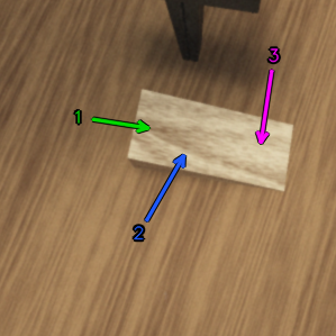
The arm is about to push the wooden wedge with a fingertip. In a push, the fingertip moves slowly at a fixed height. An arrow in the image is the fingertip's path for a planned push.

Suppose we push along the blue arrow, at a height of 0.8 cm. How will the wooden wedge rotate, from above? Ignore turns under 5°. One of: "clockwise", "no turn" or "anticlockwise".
no turn
